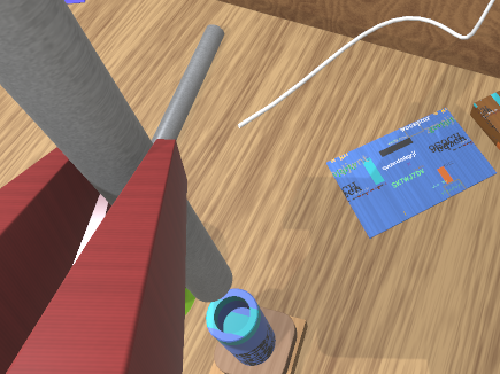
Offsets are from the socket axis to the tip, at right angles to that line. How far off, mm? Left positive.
-0.8 mm
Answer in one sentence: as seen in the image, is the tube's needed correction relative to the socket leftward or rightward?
Its needed correction is leftward.
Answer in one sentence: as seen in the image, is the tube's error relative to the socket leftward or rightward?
Its error is rightward.
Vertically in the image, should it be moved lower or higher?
Lower
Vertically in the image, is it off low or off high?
High
